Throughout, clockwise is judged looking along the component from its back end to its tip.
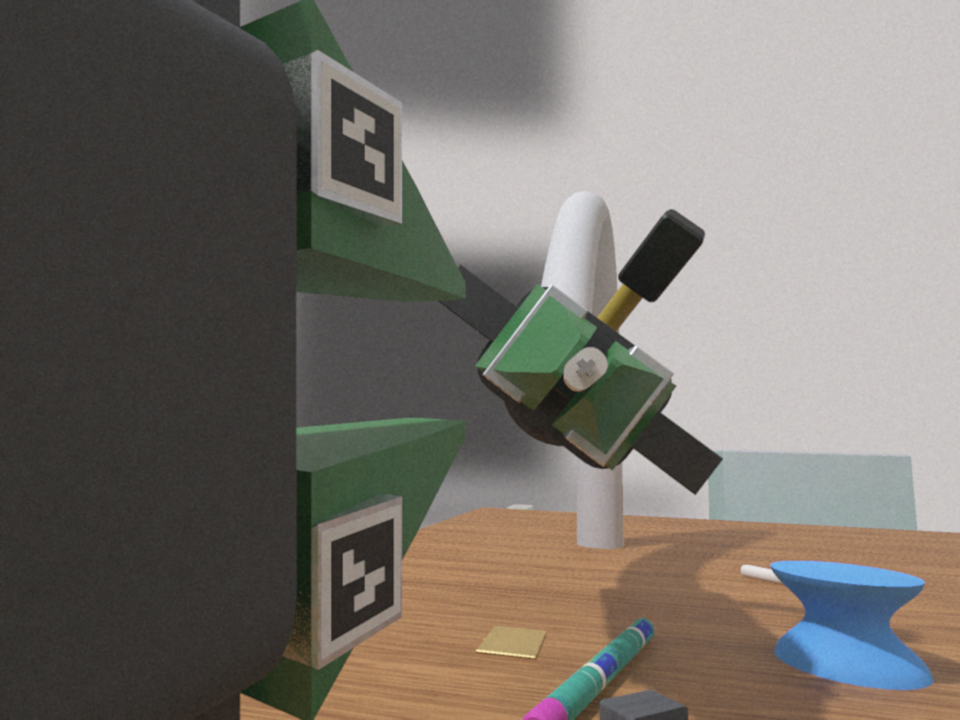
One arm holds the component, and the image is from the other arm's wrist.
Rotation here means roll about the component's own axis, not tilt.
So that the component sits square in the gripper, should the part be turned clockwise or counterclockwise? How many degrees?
clockwise, 11.9 degrees
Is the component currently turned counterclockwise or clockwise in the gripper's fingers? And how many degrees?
counterclockwise, 11.9 degrees
